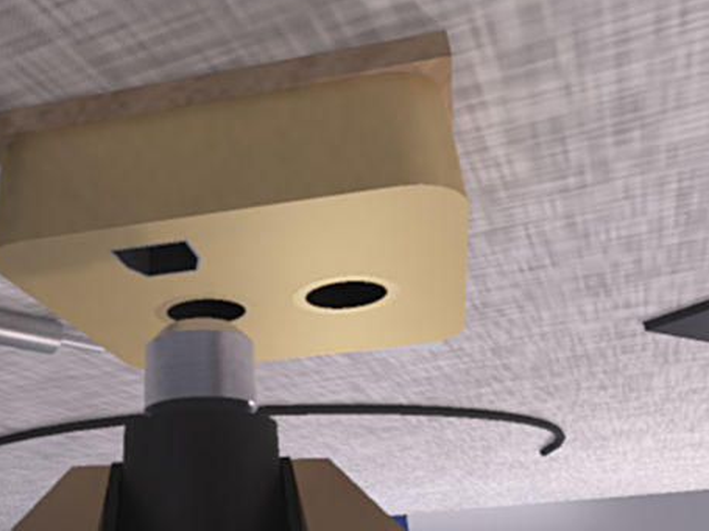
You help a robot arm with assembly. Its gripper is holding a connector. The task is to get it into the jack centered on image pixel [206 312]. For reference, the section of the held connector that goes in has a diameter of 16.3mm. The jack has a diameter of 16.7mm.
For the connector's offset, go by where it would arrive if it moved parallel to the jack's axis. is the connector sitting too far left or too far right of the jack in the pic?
too far left

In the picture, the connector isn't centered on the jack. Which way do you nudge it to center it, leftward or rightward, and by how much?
Rightward, 1.2 mm

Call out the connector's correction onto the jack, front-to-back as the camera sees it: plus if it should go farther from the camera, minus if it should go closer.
+40.8 mm

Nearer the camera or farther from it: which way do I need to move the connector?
Farther from it.
